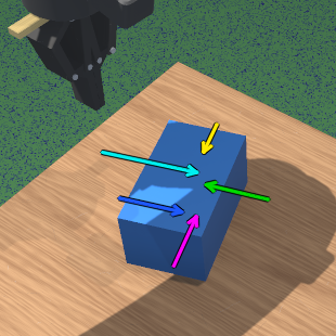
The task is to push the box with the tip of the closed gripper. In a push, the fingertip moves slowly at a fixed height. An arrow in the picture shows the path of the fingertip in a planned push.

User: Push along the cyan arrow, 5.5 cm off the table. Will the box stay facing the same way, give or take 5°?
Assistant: No
